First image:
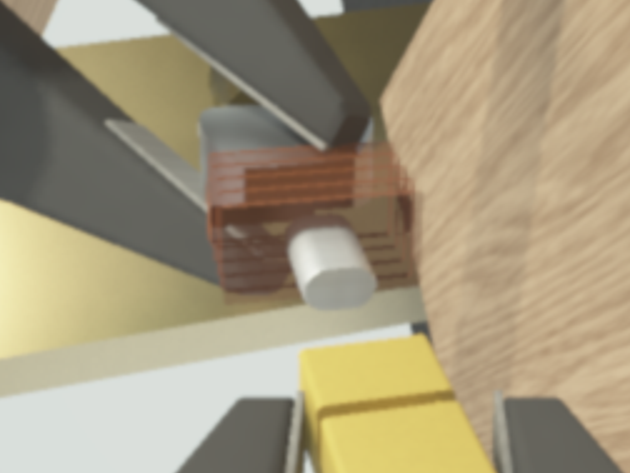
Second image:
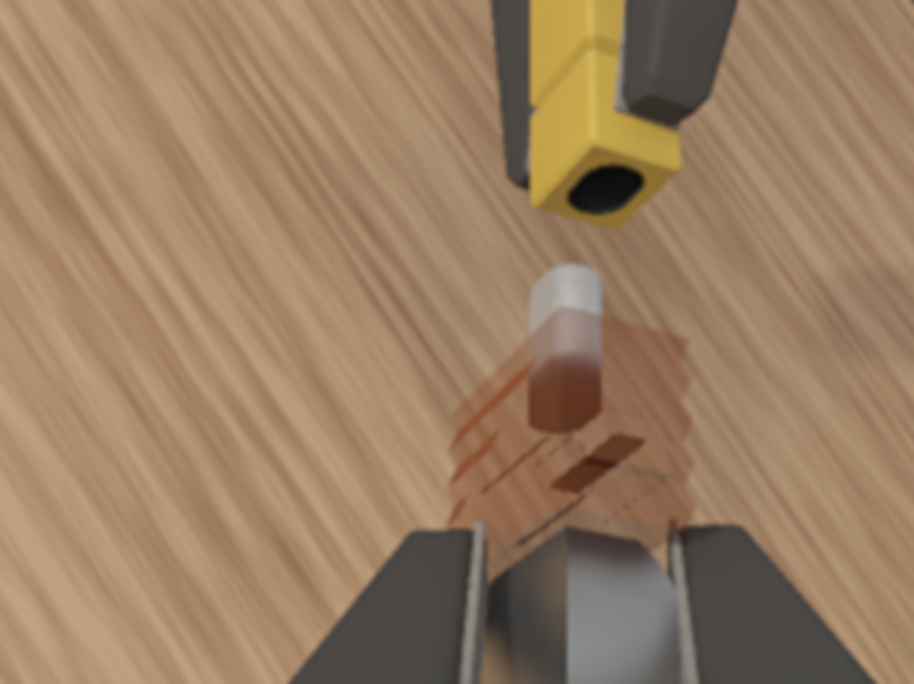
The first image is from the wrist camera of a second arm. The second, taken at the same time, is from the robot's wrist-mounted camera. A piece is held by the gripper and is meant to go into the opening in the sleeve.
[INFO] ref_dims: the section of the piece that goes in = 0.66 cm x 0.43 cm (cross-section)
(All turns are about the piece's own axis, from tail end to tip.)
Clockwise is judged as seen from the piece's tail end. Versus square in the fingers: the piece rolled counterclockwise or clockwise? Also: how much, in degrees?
Clockwise, 28°
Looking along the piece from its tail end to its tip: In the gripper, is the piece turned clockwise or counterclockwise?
Clockwise
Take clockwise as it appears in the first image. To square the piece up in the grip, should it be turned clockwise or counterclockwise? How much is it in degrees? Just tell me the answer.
Clockwise, 28°
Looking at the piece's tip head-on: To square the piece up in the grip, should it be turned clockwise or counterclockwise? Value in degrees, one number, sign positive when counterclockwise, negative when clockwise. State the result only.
-28
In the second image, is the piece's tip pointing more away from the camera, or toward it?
Away
